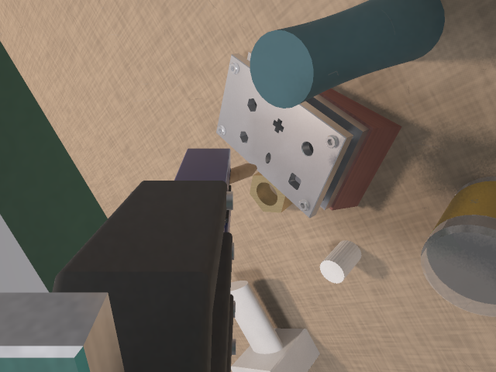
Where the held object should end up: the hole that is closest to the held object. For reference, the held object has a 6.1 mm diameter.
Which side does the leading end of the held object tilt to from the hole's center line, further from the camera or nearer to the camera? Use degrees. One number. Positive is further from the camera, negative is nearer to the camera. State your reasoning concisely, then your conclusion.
Leading end at (255, 167)
10 mm back along its center line: (237, 173)
If it were straight, that would be at (237, 173)
The difference has a component of 0.1 px further from the camera
At about 1.36 px/mm, that's 0.1 / 1.36 = 0.1 mm
Its tail end leans asin(0.1 / 10) = 1° that way, so its leading end points nearer to the camera
Answer: -1

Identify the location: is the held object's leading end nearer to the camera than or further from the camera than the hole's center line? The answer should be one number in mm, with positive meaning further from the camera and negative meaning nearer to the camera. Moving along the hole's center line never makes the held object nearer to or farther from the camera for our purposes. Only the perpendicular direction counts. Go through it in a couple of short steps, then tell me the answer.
Leading end at (255, 167), hole at (307, 149)
Gap along the axis ≈ 33.1 mm
Pushed straight in, it lands at (304, 149)
Its miss has a component of 2.8 px further from the camera
Scale that way ≈ 1.48 px/mm
Offset = 2.8 / 1.48 = 1.9 mm
Answer: 1.9

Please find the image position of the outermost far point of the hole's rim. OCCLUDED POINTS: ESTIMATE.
(302, 150)

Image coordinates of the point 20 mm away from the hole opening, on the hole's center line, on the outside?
(278, 159)

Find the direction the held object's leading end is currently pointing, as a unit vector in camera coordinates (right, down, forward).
[0.75, -0.30, 0.59]

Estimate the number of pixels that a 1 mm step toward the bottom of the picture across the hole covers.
2.0

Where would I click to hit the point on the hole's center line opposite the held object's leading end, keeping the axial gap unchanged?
(257, 167)
